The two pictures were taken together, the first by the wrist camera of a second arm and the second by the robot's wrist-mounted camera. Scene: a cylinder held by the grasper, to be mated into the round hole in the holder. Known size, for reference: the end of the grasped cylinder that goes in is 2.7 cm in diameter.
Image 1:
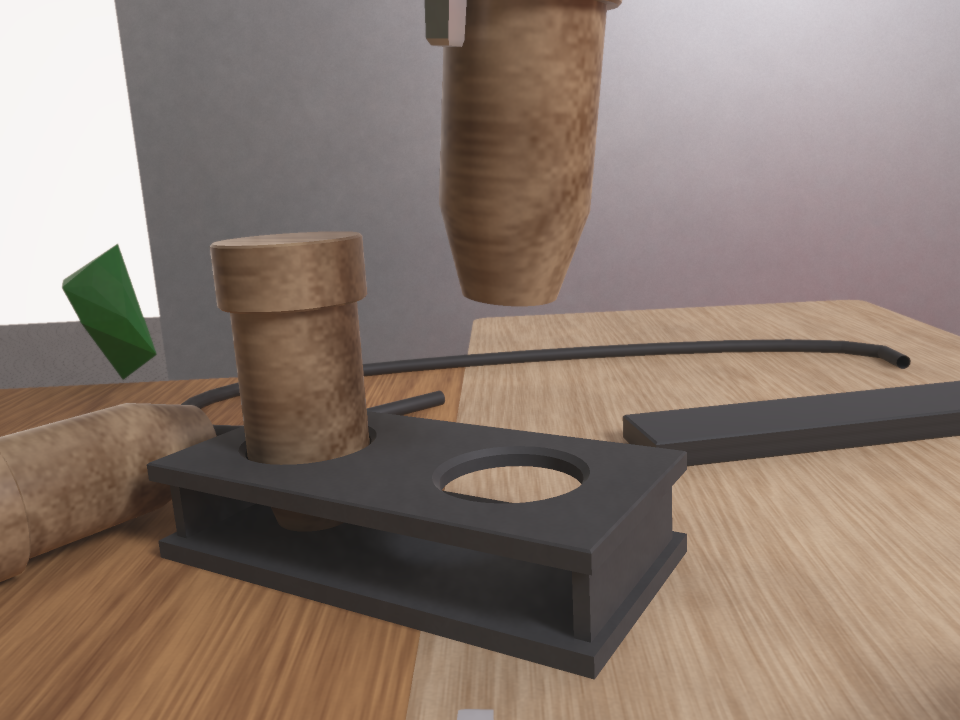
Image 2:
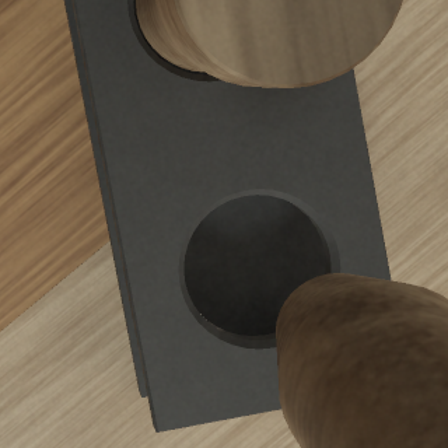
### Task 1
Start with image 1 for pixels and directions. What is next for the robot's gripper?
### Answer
Tilt the cylinder's rear end 6° left and 4° farther from the camera, pivoting on its tip. Shift the cylinder 1.4 mm left. Then push it straight in.

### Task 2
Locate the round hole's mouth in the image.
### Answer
(510, 472)

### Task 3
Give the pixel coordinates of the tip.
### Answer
(509, 294)

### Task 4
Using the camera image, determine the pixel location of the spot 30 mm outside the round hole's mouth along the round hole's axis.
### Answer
(503, 319)

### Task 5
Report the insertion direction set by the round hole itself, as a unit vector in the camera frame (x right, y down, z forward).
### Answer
[0.05, 0.97, 0.23]

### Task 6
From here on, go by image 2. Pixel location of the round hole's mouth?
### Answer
(259, 269)

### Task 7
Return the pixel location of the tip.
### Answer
(334, 329)

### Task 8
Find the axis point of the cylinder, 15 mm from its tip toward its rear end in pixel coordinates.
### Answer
(379, 377)

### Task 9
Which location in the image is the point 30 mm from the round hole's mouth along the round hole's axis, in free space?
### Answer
(317, 313)

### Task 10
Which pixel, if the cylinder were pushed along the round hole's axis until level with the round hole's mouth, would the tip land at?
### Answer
(264, 274)

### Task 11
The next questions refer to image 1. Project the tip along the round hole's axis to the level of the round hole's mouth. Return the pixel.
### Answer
(517, 471)
